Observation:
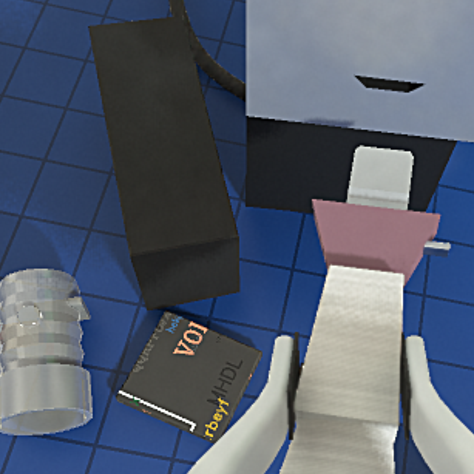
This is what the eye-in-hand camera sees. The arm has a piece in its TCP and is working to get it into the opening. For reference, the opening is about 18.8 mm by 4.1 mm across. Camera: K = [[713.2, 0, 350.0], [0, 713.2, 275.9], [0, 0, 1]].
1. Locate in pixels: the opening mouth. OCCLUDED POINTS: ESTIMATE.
[388, 85]
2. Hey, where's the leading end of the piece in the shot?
[384, 151]
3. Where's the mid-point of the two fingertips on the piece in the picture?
[349, 354]
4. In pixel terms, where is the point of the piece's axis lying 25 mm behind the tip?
[372, 238]
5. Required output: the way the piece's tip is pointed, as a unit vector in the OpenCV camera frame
[0.14, -0.90, 0.41]
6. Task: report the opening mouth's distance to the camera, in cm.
18.9 cm
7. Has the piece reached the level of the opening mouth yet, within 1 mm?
no
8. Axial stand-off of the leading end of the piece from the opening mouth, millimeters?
16.9 mm
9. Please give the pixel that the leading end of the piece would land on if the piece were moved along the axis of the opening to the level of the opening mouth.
[386, 97]
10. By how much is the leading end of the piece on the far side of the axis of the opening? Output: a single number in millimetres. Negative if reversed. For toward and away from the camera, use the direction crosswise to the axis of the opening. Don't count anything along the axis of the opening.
+5.0
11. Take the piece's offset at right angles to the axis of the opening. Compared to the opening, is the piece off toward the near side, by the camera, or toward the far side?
Toward the far side, 5.0 mm.
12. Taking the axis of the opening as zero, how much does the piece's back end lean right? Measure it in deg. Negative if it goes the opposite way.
-6
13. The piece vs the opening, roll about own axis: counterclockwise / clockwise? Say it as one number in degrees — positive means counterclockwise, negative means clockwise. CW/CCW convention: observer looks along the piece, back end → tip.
+8
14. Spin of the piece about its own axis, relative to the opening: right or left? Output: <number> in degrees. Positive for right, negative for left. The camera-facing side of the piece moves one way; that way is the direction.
-8
